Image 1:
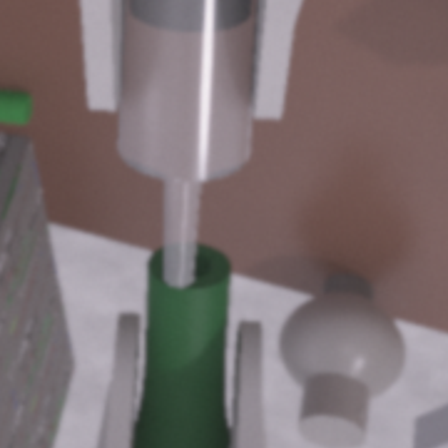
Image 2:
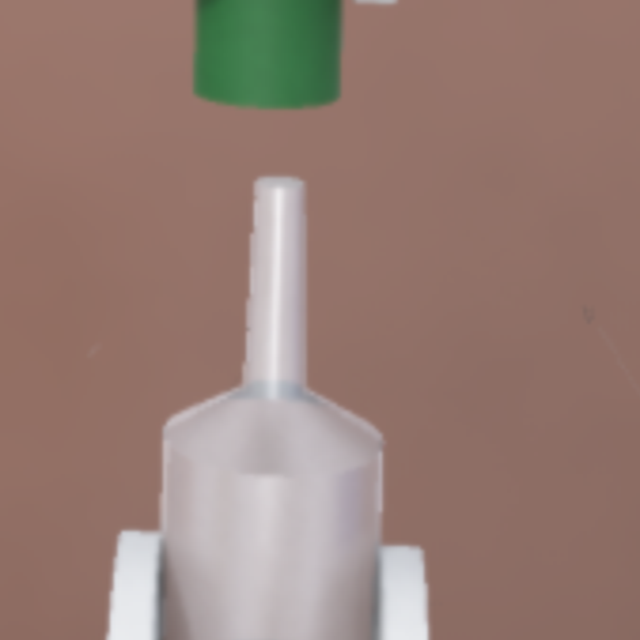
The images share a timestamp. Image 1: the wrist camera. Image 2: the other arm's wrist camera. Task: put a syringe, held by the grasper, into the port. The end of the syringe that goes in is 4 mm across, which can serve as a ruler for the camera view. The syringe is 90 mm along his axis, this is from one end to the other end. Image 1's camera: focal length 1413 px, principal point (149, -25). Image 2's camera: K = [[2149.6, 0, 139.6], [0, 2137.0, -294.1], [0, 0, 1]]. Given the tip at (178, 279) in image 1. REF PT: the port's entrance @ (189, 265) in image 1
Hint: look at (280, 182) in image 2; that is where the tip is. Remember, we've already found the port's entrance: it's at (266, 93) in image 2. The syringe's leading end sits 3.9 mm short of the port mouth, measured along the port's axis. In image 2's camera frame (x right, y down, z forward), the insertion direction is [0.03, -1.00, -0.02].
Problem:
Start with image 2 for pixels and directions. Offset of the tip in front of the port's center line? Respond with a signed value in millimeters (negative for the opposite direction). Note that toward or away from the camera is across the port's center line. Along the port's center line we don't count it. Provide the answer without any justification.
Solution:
9.0
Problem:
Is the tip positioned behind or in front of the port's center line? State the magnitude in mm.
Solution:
9.0 mm in front
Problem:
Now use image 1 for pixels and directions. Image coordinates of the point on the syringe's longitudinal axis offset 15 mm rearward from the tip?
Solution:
(183, 160)
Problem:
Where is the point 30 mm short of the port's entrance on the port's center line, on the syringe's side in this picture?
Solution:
(200, 32)
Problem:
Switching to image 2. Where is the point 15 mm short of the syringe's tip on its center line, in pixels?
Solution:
(273, 414)
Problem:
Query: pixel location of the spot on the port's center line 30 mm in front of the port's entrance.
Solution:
(253, 528)
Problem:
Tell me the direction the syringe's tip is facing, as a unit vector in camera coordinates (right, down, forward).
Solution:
[0.03, -1.00, -0.02]
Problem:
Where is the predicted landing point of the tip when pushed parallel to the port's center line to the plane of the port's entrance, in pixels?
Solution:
(282, 122)
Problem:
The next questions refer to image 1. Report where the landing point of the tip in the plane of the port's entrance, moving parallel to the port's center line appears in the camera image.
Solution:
(177, 308)
